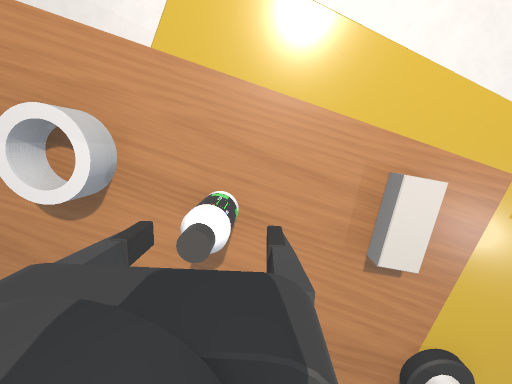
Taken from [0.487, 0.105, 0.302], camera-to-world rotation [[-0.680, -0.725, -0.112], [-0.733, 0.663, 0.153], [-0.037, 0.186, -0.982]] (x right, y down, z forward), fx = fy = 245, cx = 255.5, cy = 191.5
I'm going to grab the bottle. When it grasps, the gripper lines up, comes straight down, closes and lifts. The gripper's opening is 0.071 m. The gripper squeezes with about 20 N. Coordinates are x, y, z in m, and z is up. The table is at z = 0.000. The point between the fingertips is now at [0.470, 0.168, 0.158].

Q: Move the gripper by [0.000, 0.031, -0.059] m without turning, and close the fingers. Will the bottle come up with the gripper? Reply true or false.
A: true

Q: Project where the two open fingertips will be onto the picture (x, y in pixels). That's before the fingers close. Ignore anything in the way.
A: [159, 232] and [239, 235]
